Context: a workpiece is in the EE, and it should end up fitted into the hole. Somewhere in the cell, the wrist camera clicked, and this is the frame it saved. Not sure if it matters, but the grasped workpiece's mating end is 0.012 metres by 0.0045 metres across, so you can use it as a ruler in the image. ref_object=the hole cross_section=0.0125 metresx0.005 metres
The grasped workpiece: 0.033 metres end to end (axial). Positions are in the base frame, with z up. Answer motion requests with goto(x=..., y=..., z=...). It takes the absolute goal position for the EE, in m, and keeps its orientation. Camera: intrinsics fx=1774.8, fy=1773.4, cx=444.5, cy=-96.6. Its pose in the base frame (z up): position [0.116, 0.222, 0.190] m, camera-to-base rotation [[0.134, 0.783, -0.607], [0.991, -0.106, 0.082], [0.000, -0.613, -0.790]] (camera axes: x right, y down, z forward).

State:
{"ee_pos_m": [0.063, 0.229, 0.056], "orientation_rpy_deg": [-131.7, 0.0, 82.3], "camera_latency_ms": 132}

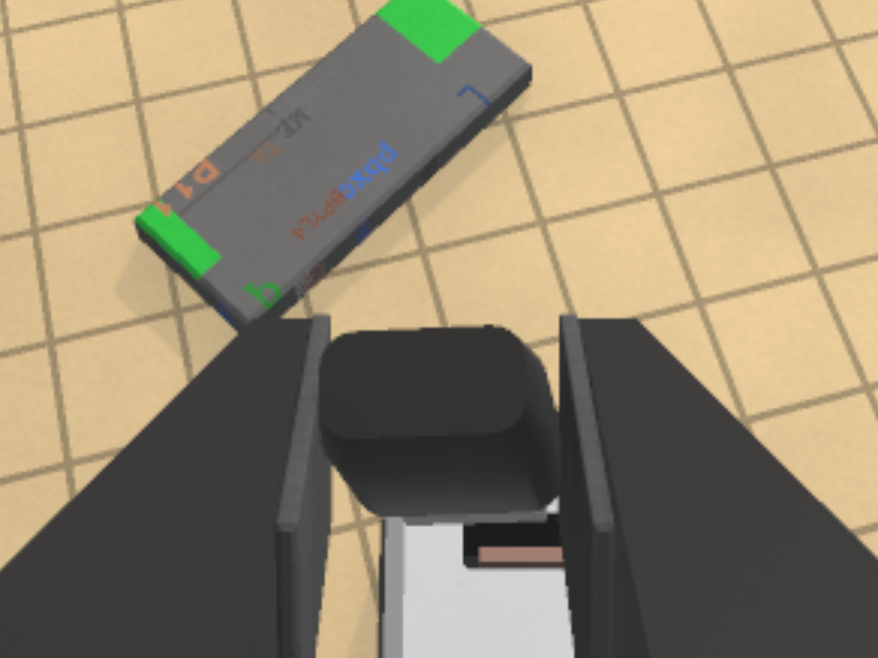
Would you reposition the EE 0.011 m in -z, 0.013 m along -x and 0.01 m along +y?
goto(x=0.050, y=0.239, z=0.045)

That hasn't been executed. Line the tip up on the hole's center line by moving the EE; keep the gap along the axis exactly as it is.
goto(x=0.064, y=0.234, z=0.056)
